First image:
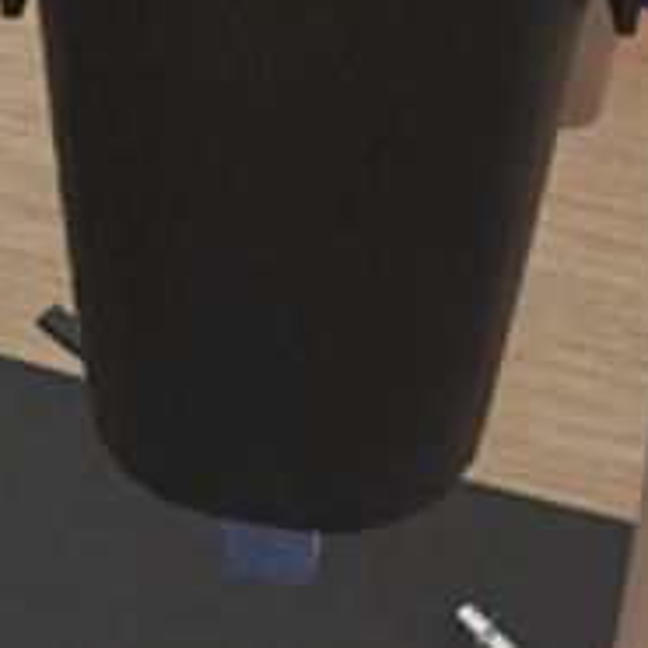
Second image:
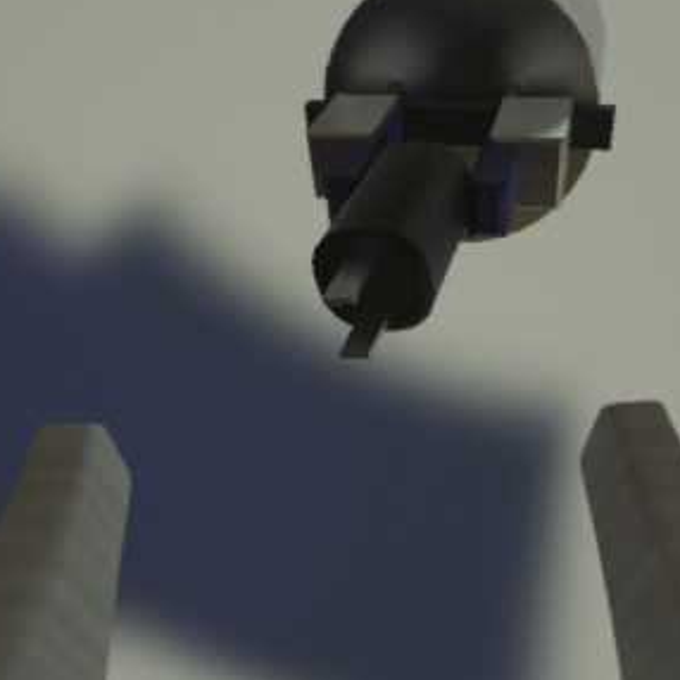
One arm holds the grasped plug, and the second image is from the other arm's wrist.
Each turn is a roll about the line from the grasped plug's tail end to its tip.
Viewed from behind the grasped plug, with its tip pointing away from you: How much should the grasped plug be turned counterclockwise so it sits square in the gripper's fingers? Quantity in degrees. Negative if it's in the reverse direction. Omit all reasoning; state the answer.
8
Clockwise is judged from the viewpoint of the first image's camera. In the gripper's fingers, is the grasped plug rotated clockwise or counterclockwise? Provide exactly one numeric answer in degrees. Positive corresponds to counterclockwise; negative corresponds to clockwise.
-8
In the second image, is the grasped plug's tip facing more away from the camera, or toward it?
toward
